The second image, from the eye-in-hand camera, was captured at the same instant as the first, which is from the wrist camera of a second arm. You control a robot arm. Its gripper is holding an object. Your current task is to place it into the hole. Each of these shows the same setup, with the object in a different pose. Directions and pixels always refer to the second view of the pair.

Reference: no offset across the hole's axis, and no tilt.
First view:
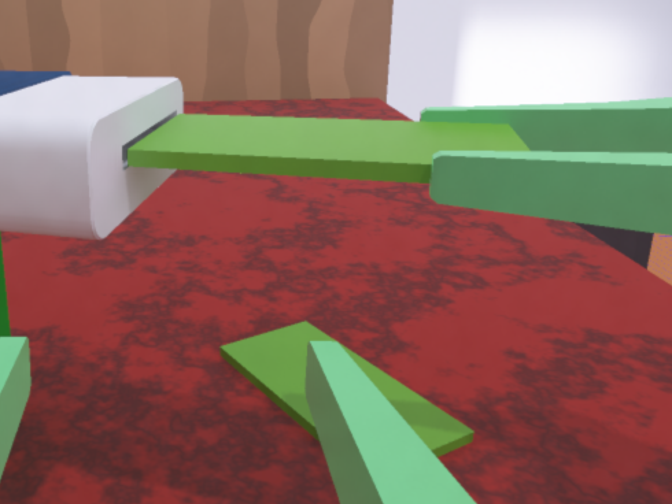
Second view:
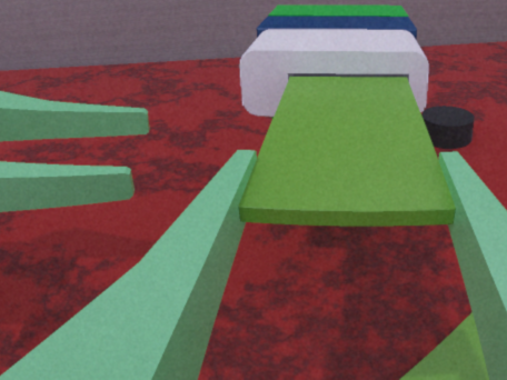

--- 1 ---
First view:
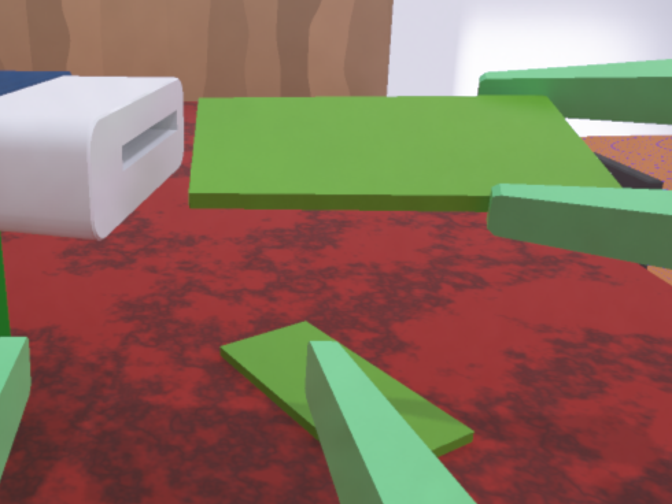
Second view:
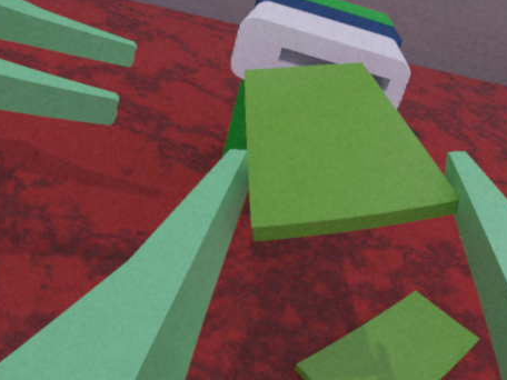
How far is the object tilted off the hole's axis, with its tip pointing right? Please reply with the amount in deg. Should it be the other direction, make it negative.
-11

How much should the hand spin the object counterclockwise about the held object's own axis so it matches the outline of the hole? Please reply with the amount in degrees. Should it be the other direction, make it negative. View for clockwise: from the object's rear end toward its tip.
-17
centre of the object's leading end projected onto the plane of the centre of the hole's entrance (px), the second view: (306, 59)
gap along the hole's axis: 15.3 mm

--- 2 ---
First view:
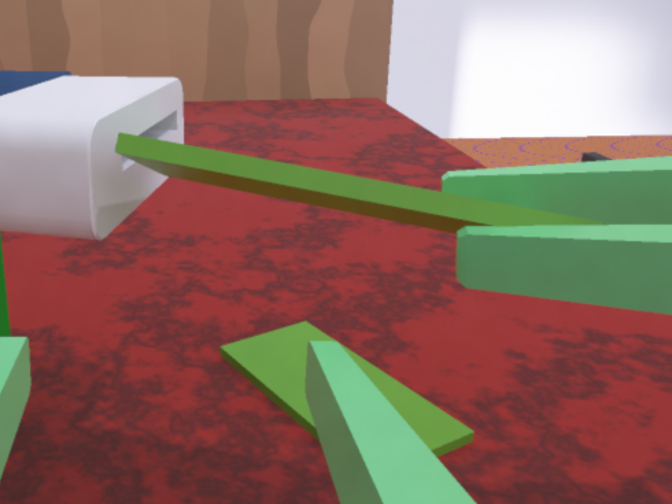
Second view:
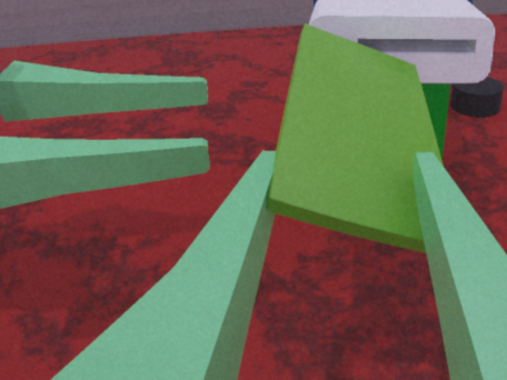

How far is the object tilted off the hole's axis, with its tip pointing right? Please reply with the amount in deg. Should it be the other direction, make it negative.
2

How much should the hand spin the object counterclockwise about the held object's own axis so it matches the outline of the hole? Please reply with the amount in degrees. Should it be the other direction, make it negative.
22
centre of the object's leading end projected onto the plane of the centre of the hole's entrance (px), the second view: (359, 44)
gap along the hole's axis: 5.5 mm
